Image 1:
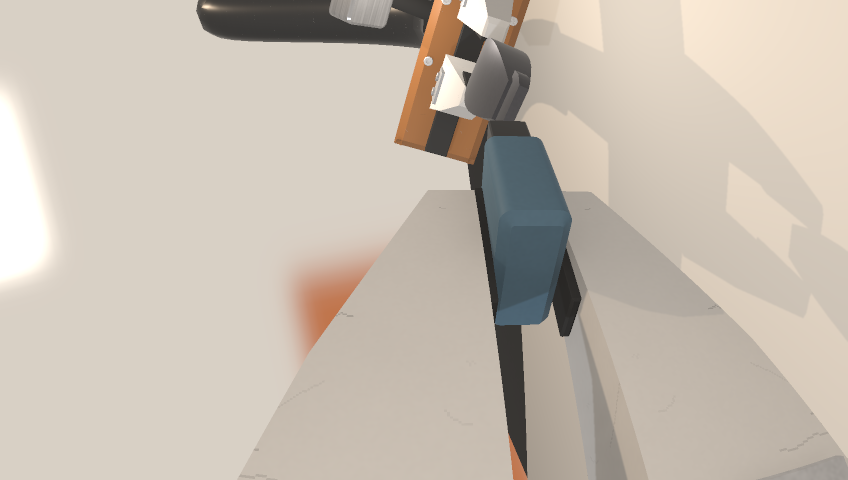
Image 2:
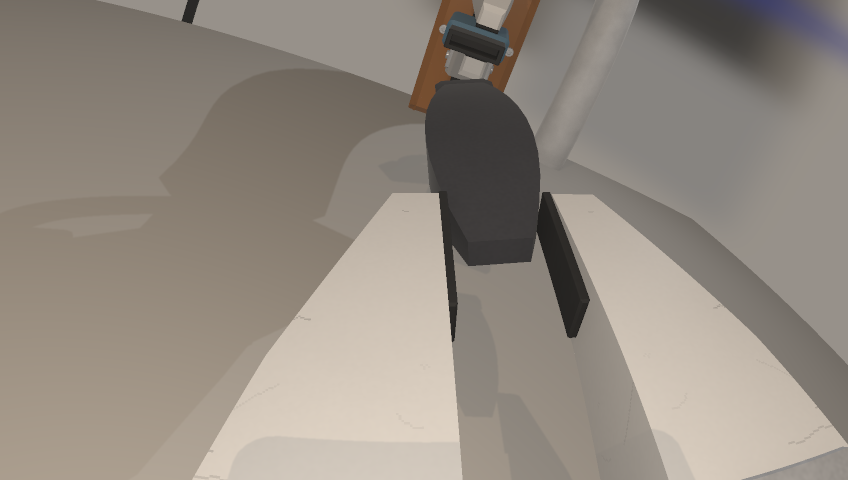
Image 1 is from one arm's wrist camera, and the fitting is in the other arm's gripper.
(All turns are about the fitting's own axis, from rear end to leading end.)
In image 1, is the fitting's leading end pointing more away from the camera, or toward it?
Toward

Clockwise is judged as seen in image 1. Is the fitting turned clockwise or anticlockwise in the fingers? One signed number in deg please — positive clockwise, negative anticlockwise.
5
